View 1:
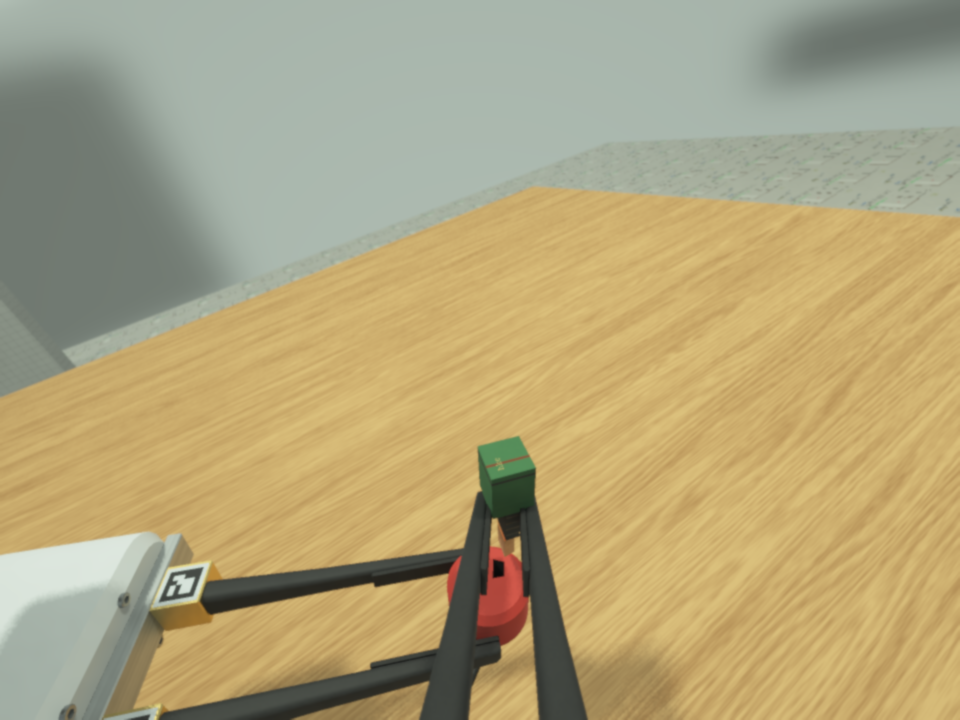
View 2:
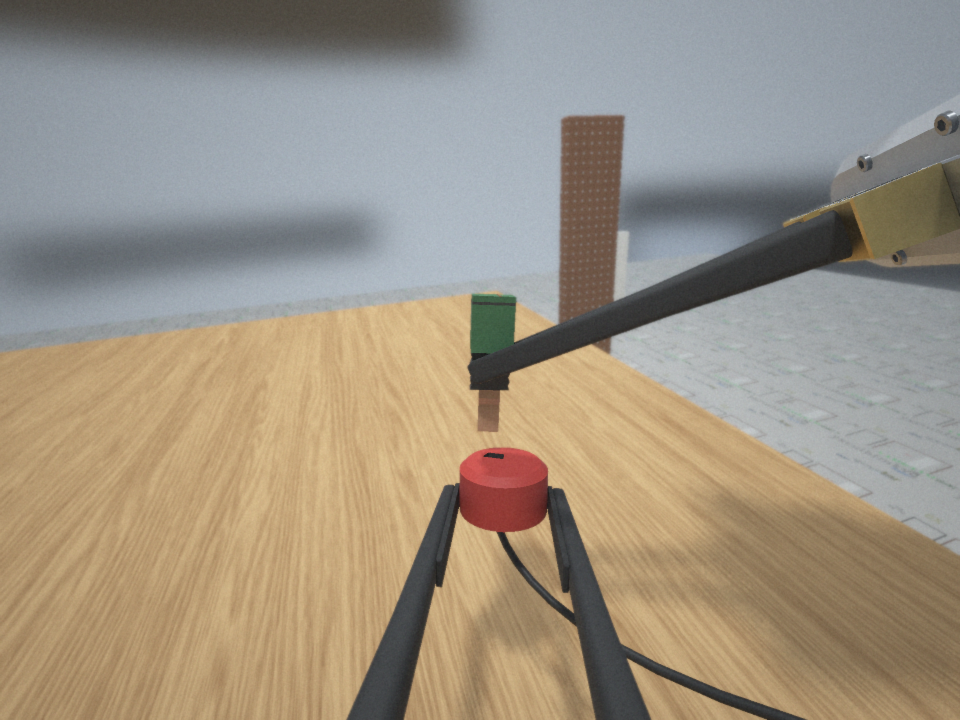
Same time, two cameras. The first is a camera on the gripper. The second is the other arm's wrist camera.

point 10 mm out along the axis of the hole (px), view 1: (498, 552)
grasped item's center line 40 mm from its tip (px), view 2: (491, 319)
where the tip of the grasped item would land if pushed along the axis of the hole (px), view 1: (506, 560)
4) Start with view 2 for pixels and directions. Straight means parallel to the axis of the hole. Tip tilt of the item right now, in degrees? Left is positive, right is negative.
+1.9°
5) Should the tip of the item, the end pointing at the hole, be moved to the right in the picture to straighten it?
Yes
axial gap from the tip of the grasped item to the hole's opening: 8.3 mm
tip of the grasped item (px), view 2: (487, 429)
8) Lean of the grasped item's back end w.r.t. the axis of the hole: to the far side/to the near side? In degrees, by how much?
near side, 1.1 degrees
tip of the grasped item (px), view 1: (506, 547)
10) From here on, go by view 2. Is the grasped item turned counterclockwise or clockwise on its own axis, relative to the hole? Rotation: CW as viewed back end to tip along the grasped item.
counterclockwise
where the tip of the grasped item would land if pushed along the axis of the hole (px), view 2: (487, 451)
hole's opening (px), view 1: (498, 568)
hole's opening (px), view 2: (494, 455)
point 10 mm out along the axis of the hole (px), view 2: (494, 428)
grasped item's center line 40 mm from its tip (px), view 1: (506, 474)
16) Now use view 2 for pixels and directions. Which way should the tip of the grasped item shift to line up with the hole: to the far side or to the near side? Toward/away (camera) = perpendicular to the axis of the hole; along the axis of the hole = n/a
near side
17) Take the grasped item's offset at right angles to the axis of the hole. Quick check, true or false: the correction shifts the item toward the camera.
True
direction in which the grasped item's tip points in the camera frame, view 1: [0.04, 0.82, 0.57]
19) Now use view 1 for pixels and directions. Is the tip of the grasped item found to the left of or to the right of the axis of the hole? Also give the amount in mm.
right, 2.9 mm
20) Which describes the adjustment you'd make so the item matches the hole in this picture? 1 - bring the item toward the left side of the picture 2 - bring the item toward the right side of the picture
1
